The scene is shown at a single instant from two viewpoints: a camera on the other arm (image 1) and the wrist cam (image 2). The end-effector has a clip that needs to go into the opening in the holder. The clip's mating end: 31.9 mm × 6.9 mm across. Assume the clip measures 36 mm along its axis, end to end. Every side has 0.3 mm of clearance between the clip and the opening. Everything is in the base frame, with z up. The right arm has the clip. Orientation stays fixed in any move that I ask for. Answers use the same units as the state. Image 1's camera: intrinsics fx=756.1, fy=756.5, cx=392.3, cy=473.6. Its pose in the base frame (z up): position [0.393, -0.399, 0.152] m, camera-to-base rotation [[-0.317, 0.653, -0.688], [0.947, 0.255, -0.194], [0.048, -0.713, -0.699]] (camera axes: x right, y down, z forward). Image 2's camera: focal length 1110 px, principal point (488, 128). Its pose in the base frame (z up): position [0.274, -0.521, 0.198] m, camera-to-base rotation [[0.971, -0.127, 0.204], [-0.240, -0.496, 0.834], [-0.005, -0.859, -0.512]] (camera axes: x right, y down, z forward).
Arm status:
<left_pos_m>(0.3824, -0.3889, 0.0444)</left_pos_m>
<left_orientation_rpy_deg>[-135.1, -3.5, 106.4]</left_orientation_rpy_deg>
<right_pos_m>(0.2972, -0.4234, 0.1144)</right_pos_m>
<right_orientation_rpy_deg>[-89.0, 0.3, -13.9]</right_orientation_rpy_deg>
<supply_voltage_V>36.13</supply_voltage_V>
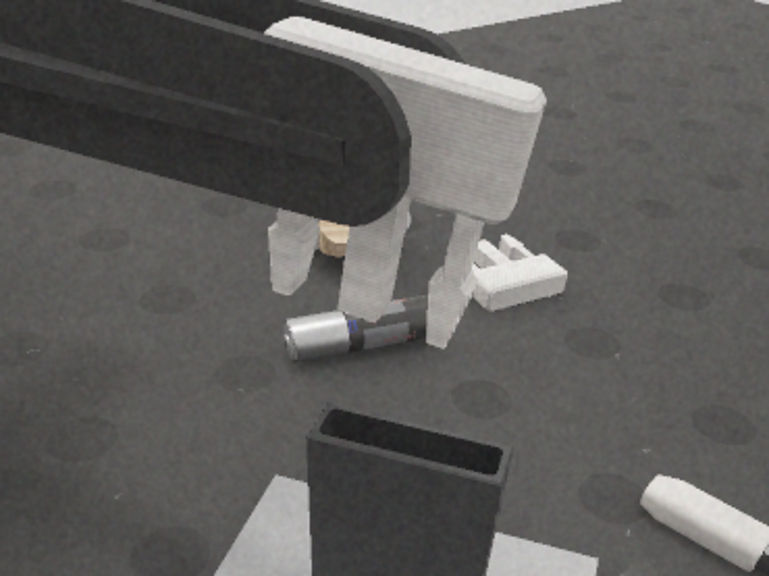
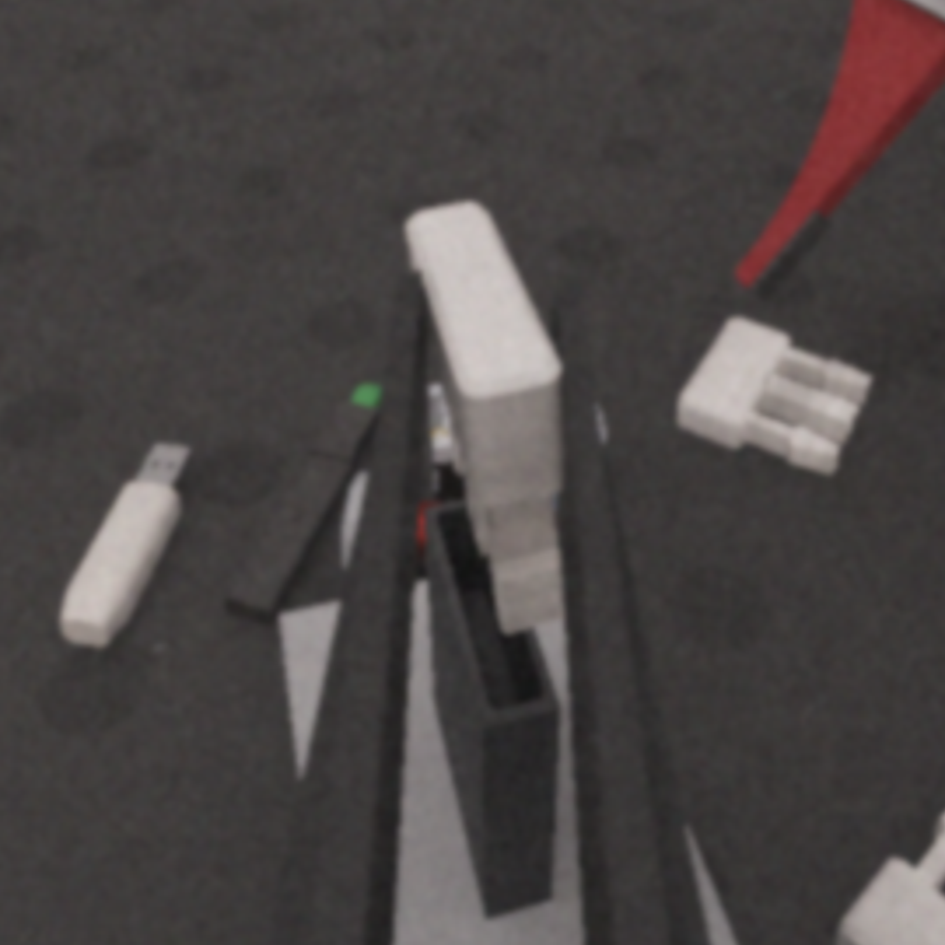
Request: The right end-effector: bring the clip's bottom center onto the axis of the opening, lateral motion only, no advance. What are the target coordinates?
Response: (0.2971, -0.4141, 0.1144)

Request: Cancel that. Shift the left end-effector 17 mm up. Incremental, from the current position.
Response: (0.0000, 0.0000, 0.0170)

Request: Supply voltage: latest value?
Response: 36.13 V
